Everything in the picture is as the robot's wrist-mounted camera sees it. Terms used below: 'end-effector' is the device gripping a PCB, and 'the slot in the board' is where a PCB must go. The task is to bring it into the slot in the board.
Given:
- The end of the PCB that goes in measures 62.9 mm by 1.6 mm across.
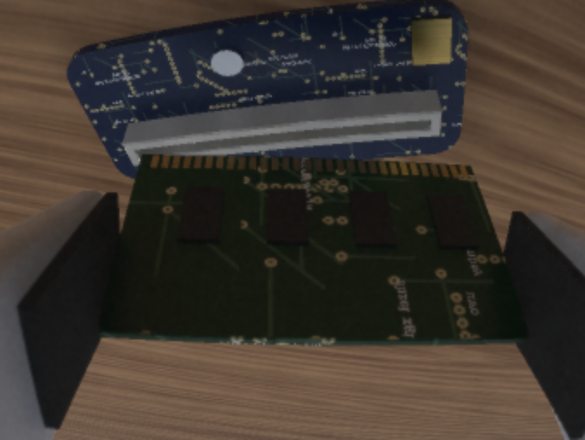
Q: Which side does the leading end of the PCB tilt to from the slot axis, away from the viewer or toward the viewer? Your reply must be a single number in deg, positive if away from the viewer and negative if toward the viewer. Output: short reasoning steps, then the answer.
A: Leading end at (310, 160)
30 mm back along its center line: (318, 288)
If it were straight, that would be at (310, 303)
The difference has a component of 13.5 px toward the viewer
At about 3.24 px/mm, that's 13.5 / 3.24 = 4.2 mm
Its tail end leans asin(4.2 / 30) = 8° that way, so its leading end points away from the viewer
=> 8

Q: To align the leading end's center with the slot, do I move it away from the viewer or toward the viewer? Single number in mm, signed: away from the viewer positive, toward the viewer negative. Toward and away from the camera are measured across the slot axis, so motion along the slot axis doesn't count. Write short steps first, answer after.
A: Leading end at (310, 160), slot at (278, 138)
Gap along the axis ≈ 12.4 mm
Pushed straight in, it lands at (309, 115)
Its miss has a component of 23.4 px toward the viewer
Scale that way ≈ 3.52 px/mm
Offset = 23.4 / 3.52 = 6.6 mm
=> 6.6

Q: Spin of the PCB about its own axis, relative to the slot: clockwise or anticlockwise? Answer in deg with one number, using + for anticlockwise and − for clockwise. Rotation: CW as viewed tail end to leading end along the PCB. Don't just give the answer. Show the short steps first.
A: Across its leading end, its midline runs from (148, 157) to (464, 167)
Matched to the slot, that would run from (155, 182) to (469, 141)
So it's rolled about 12° clockwise
=> -12
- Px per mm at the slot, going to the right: 4.8
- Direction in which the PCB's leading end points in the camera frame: [0.02, -0.73, 0.68]
